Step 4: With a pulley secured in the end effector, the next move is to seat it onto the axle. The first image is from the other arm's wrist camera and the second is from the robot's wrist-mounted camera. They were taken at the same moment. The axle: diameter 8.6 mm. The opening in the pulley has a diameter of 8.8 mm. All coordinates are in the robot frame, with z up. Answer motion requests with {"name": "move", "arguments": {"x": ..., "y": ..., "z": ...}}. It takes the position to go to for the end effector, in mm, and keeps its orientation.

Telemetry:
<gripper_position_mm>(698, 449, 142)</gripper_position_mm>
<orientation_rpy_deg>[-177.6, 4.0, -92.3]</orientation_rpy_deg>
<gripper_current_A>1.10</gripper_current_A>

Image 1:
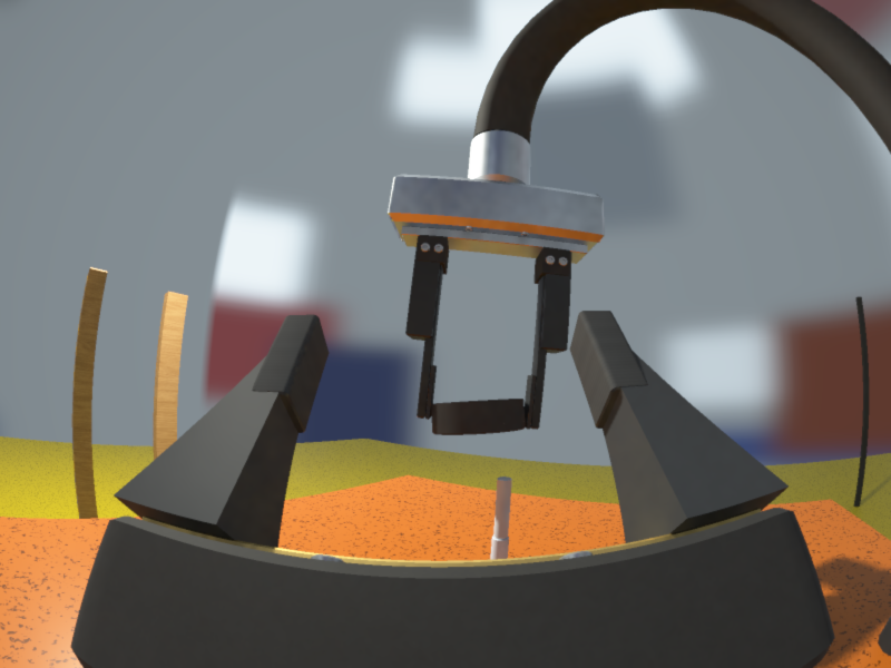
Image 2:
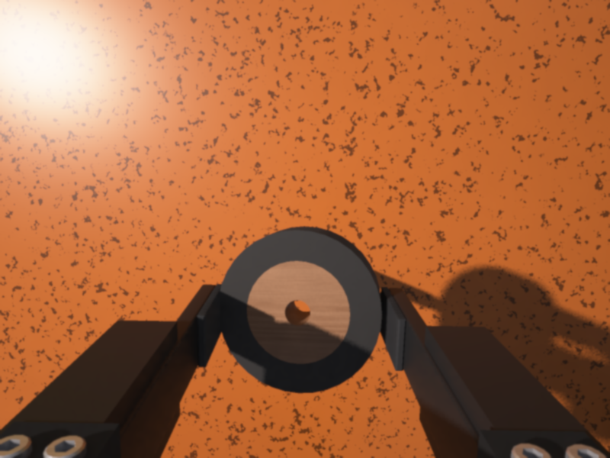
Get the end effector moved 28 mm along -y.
{"name": "move", "arguments": {"x": 698, "y": 421, "z": 142}}
